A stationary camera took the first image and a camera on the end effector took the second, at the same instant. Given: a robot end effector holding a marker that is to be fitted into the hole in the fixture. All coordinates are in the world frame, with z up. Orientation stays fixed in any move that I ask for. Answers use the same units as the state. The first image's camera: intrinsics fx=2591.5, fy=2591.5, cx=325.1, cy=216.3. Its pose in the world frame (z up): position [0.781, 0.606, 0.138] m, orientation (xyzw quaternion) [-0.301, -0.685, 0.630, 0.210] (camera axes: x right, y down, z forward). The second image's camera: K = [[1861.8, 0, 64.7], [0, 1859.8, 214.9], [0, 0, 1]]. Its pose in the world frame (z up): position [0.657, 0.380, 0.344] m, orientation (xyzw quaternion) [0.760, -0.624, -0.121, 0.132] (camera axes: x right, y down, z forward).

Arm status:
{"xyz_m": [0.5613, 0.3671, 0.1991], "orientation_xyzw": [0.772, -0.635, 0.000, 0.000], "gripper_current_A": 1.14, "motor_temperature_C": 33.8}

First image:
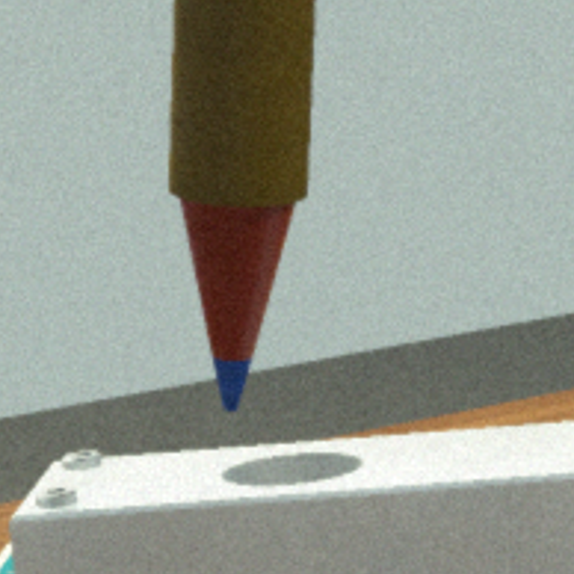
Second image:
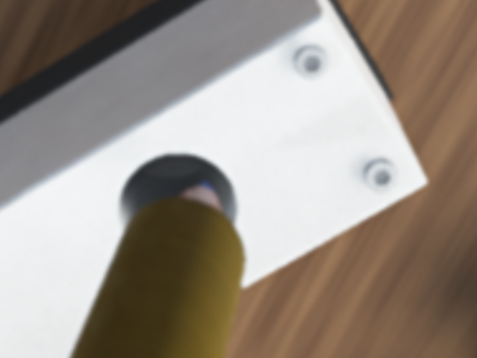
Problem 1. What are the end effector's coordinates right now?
[0.5613, 0.3671, 0.1991]
